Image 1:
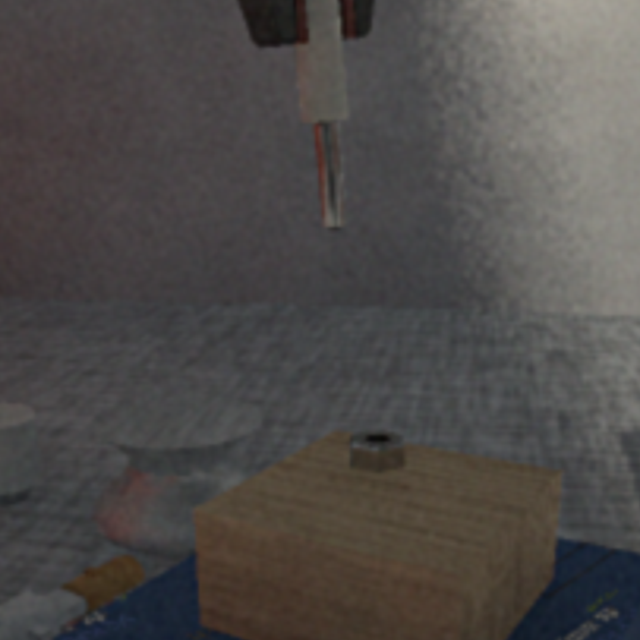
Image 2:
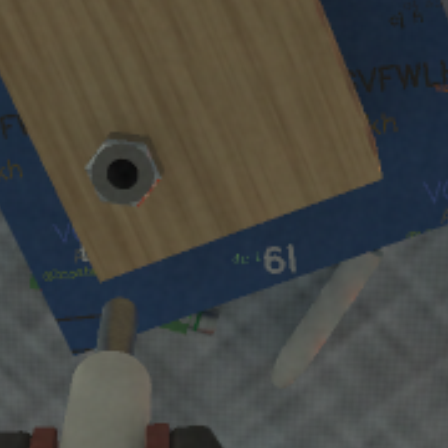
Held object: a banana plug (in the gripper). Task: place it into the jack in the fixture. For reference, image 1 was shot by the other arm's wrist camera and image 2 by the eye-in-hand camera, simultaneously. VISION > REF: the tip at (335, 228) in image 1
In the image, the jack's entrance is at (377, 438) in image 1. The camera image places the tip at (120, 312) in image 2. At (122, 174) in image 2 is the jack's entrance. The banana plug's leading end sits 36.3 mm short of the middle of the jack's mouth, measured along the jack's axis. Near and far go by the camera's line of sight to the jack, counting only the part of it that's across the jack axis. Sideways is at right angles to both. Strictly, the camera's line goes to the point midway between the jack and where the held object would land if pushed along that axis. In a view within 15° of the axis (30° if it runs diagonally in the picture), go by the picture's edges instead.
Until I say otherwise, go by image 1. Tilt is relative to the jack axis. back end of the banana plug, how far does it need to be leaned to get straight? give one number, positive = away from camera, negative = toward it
+5°

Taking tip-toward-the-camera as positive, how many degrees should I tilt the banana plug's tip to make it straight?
5 degrees

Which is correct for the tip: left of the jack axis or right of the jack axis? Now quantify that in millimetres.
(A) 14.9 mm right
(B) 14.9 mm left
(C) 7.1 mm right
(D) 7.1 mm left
D

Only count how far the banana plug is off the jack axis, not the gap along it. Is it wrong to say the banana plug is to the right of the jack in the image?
Yes

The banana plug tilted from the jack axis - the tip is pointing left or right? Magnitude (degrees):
5 deg right

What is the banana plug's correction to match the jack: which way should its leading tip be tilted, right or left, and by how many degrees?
Left, 5 degrees
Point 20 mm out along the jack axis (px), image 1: (378, 325)
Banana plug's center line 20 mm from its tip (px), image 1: (324, 107)
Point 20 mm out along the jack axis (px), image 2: (96, 221)
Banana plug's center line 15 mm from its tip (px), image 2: (113, 372)
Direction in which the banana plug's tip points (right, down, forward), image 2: [0.00, -0.41, 0.91]
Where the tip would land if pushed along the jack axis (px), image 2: (161, 206)
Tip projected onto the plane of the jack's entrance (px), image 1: (336, 438)

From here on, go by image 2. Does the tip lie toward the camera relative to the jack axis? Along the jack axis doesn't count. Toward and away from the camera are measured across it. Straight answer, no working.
No

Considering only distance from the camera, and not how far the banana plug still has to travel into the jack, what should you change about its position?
Move it closer to the camera
